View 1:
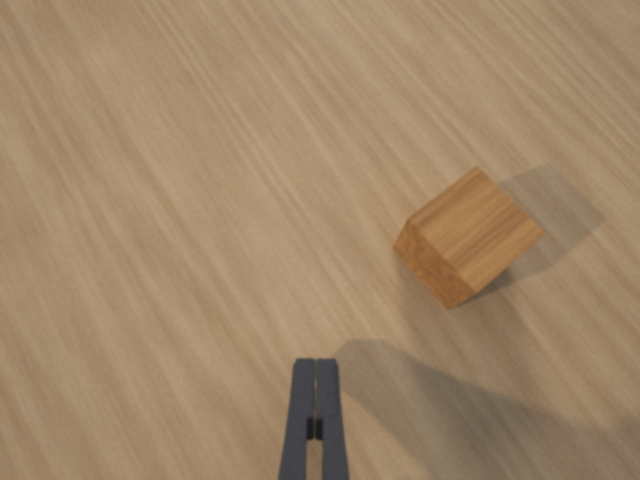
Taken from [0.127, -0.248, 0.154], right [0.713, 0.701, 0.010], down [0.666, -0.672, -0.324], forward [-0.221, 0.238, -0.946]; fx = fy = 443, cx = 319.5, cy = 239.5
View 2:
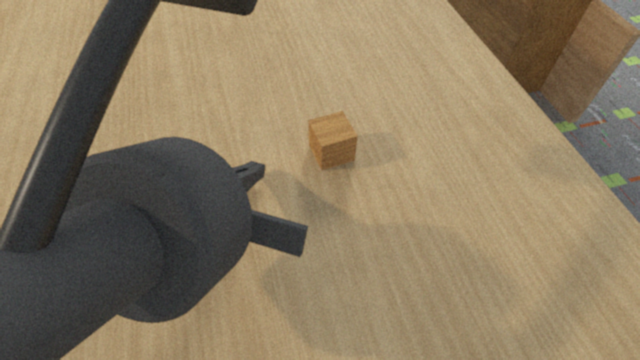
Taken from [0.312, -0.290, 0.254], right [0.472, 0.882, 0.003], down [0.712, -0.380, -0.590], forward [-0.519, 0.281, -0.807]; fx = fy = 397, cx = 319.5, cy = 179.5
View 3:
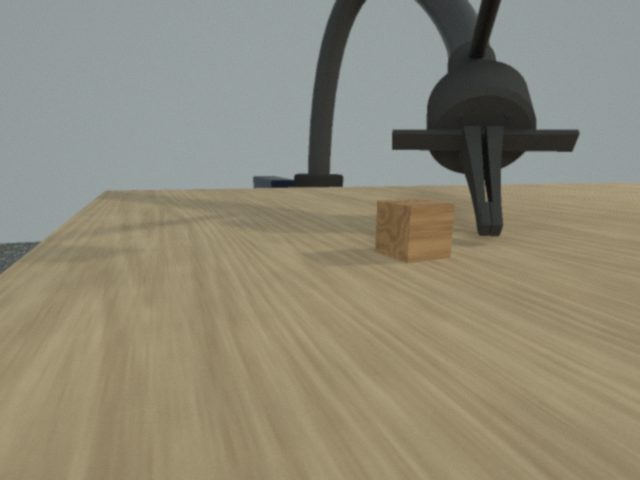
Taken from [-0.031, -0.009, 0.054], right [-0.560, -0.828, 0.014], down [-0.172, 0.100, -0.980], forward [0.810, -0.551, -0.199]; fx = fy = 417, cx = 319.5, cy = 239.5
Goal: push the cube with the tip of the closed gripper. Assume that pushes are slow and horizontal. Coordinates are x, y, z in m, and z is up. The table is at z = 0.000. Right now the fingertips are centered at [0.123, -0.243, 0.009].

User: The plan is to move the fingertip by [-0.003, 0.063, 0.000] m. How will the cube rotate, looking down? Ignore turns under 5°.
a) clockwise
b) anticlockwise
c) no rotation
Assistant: a

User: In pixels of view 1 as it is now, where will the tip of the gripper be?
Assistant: [436, 230]

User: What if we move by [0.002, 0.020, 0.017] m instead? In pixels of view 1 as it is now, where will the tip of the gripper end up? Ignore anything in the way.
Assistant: [370, 321]
